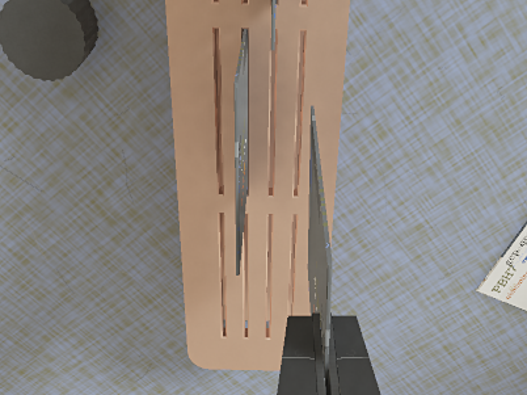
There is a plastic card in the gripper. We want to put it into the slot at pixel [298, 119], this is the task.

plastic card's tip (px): (310, 192)
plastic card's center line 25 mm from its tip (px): (313, 232)
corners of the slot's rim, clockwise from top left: (300, 34), (304, 34), (297, 193), (293, 193)
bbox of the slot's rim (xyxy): [293, 34, 304, 193]
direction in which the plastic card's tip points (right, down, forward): [0.00, -0.57, 0.82]
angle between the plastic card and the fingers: 0.0°
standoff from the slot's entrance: 23.1 mm
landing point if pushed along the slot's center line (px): (308, 162)
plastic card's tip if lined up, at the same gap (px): (300, 147)
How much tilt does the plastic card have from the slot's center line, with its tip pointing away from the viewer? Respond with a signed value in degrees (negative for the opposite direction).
0.0
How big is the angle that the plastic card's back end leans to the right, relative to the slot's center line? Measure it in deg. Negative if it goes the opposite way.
0.0
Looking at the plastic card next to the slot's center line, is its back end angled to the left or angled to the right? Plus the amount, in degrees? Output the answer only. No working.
0.0°
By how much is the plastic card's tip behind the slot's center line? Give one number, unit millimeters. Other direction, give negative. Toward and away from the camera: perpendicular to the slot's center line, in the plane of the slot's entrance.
14.7
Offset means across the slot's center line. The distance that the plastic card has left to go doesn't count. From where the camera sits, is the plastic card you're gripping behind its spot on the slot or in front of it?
Behind
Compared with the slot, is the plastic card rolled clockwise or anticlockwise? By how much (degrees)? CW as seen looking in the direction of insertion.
1.9° anticlockwise
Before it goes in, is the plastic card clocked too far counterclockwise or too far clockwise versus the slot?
counterclockwise
